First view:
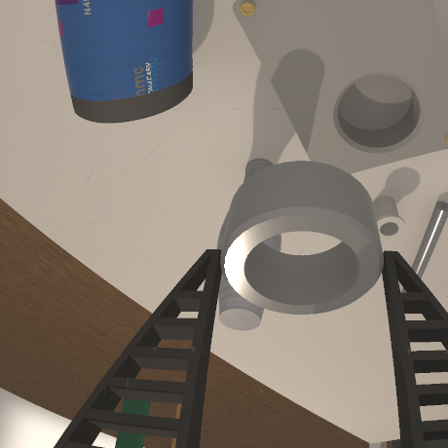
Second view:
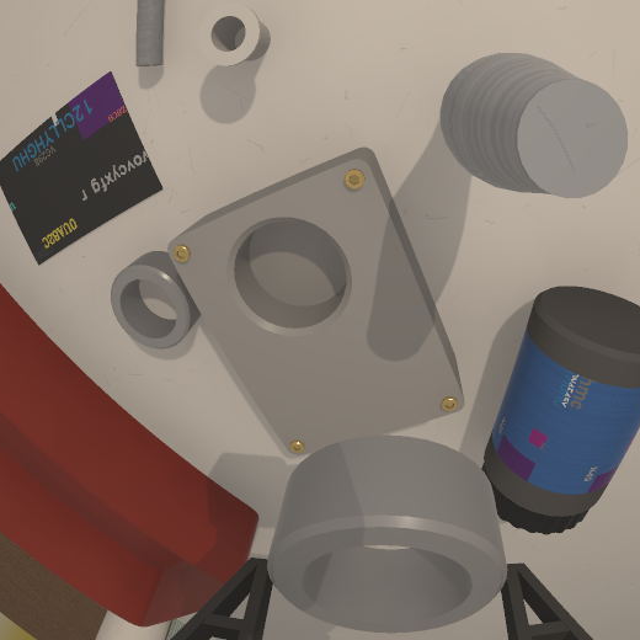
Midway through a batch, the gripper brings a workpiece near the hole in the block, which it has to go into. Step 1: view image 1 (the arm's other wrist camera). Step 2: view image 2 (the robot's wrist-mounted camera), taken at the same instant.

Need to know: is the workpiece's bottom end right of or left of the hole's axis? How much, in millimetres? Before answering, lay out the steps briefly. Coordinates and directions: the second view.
Leading end at [389, 509], hole at [287, 279]
Gap along the axis ≈ 82.4 mm
Pushed straight in, it lands at [392, 308]
Its miss has a component of 109.5 px right
Scale that way ≈ 3.07 px/mm
Offset = 109.5 / 3.07 = 35.7 mm
=> 35.7 mm right
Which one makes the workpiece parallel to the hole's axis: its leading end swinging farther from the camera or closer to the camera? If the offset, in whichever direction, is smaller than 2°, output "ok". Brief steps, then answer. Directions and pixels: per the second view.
Leading end at [389, 509]
10 mm back along its center line: [387, 554]
If it were straight, that would be at [388, 554]
The difference has a component of 0.2 px farther from the camera
At about 3.41 px/mm, that's 0.2 / 3.41 = 0.1 mm
Its tail end leans asin(0.1 / 10) = 1° that way, so its leading end points closer to the camera
=> ok
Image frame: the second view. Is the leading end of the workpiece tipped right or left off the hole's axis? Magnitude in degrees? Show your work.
Leading end at [389, 509]
10 mm back along its center line: [387, 554]
If it were straight, that would be at [388, 554]
The difference has a component of 0.6 px left
At about 5.91 px/mm, that's 0.6 / 5.91 = 0.1 mm
Its tail end leans asin(0.1 / 10) = 1° that way, so its leading end points right
=> 1° right
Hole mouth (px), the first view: [380, 115]
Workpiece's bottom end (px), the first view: [301, 221]
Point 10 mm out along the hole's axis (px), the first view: [383, 125]
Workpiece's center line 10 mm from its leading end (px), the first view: [302, 249]
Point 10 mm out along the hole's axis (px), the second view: [280, 292]
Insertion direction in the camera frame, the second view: [0.01, -0.37, 0.93]
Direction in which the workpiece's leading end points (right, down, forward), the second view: [0.02, -0.37, 0.93]
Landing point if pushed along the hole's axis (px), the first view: [303, 93]
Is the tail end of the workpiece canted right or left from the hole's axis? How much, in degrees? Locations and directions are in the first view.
1° right
